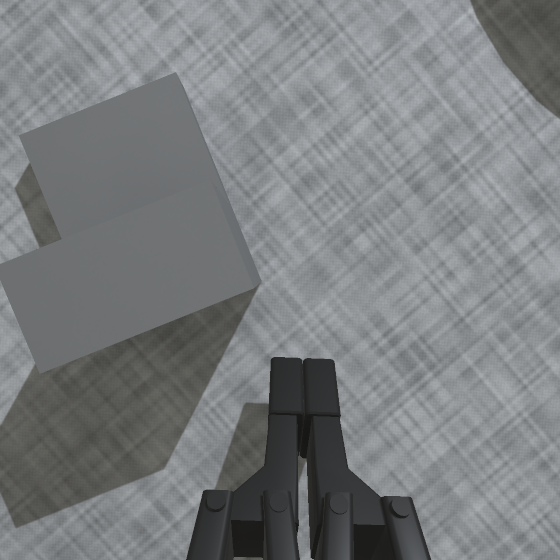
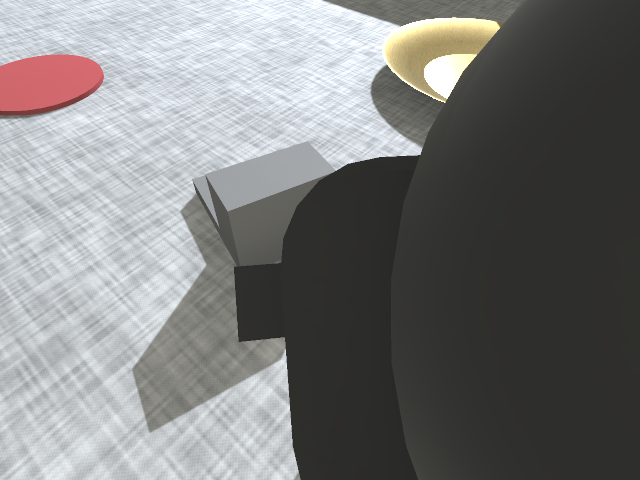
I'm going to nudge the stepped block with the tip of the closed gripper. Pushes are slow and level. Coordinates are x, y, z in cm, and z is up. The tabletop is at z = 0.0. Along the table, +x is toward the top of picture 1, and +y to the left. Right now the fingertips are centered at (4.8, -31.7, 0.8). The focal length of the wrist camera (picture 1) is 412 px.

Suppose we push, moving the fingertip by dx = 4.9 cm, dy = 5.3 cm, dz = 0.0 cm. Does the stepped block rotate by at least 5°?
No

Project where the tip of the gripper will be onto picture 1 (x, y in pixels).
(147, 243)
